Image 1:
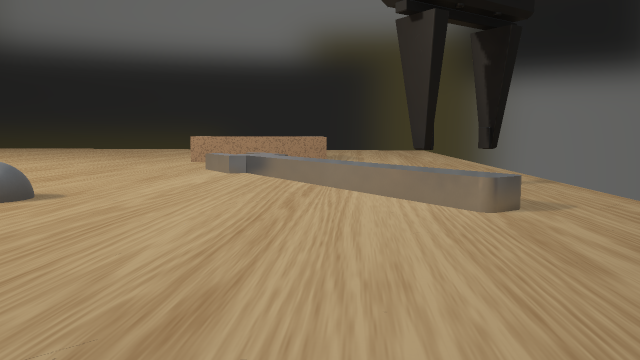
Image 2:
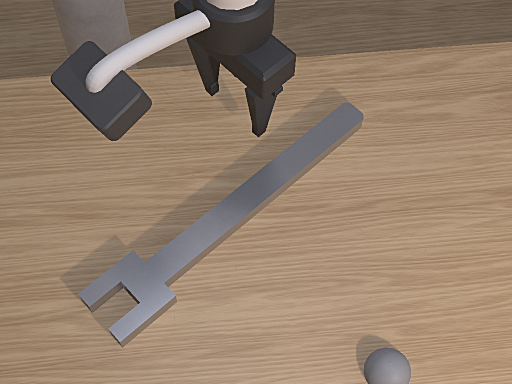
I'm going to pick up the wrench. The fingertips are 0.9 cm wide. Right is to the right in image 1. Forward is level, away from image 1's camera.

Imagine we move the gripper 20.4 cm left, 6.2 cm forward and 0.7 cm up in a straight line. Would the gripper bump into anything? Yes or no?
No
